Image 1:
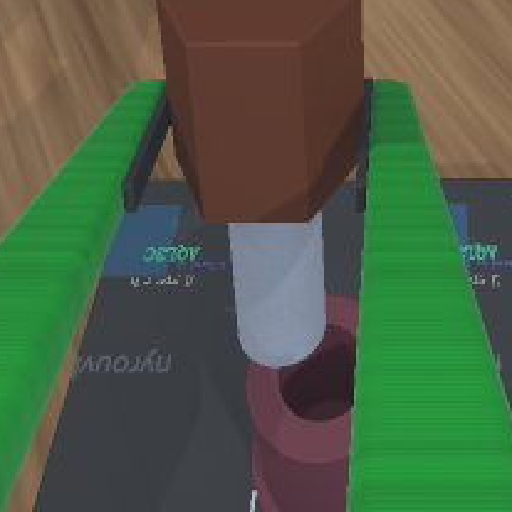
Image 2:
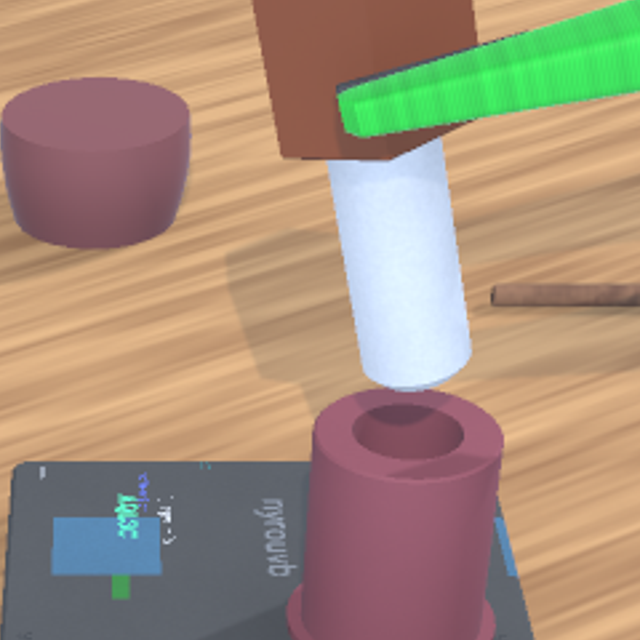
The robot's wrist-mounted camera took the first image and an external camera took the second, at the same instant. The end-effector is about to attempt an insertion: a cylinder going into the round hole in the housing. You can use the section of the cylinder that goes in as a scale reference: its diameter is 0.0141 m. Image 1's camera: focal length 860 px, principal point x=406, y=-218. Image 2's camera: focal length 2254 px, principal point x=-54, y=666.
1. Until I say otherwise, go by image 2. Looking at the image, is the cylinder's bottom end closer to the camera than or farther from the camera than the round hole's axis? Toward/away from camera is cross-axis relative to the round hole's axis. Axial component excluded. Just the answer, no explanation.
Closer
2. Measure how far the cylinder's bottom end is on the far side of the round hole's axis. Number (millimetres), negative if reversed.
-5.7
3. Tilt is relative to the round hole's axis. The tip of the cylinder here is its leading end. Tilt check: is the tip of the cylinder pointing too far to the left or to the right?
right
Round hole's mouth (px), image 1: x=322, y=370
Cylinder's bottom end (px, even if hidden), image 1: x=283, y=333
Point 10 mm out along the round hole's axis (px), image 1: x=319, y=342
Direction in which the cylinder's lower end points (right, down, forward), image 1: [0.00, 0.94, 0.34]
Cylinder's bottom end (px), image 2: x=418, y=371
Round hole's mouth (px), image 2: x=407, y=431
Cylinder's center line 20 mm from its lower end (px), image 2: x=397, y=235
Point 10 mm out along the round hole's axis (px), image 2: x=414, y=367
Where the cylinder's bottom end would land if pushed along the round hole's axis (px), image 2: x=410, y=453
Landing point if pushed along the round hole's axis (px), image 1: x=289, y=369
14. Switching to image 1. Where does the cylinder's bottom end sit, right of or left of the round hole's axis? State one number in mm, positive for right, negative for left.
-5.5
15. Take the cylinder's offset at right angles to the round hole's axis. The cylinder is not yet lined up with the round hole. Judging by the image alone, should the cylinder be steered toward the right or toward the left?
Toward the right
